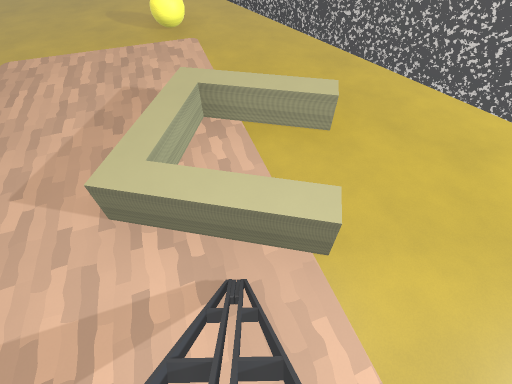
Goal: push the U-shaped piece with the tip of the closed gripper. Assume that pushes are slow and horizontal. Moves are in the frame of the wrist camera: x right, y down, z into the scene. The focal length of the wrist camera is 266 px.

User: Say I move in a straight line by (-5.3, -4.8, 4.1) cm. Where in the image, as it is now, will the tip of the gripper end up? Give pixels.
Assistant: (163, 192)

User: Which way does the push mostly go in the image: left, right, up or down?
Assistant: up

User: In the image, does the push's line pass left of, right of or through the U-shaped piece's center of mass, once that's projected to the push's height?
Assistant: Left of it

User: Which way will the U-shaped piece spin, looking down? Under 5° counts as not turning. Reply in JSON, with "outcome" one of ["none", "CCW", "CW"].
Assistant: {"outcome": "CW"}
